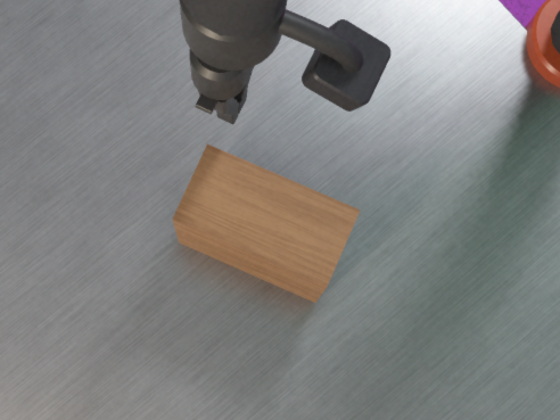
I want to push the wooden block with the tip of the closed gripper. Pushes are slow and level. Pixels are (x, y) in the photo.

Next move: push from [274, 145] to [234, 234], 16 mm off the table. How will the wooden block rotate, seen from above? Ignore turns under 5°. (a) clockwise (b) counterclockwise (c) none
b
